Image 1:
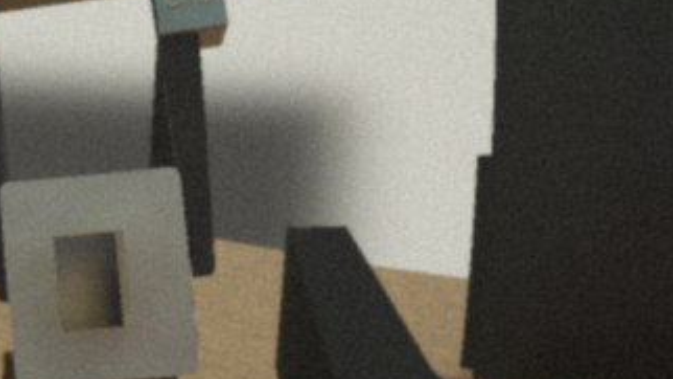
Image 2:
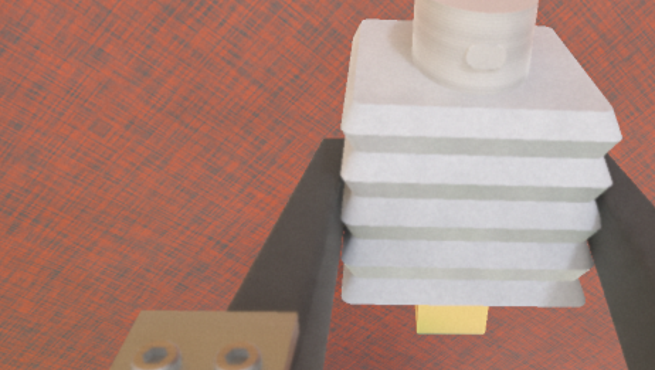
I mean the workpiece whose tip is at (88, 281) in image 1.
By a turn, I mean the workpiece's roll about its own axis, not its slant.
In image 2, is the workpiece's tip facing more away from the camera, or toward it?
Away
